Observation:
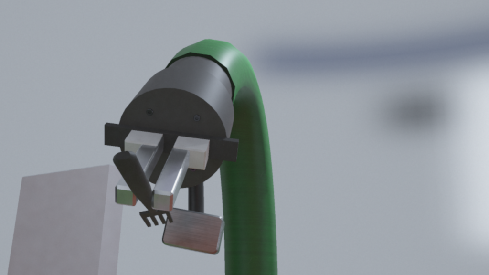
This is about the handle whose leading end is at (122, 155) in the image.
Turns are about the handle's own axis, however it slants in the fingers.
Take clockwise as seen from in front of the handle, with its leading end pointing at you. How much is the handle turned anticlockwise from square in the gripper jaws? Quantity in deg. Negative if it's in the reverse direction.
18.8

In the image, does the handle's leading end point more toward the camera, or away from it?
toward

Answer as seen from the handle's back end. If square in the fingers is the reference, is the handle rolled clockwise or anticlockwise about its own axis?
clockwise
